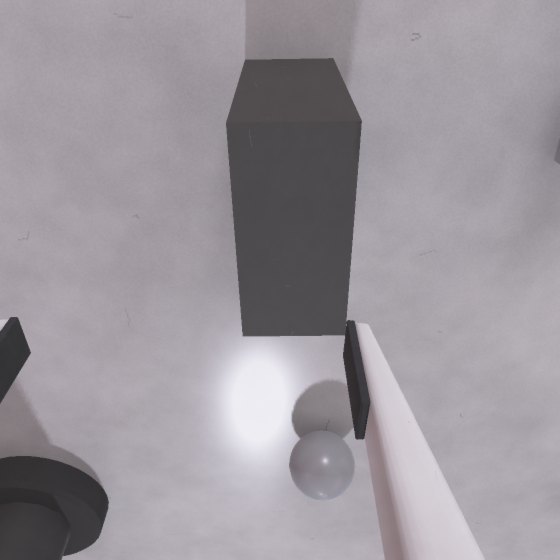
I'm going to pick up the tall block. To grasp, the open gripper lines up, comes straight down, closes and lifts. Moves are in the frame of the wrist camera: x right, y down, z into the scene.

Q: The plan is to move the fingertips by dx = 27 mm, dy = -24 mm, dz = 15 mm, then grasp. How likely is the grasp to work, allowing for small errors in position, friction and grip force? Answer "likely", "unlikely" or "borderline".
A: borderline

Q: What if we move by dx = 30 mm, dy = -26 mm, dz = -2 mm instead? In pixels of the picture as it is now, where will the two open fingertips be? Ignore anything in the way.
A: [148, 224] and [472, 227]

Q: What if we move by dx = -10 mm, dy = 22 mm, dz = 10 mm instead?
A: [8, 412] and [302, 415]

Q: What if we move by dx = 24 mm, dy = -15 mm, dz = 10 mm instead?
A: [138, 274] and [431, 277]

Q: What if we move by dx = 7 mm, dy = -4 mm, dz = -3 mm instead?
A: [48, 319] and [375, 322]
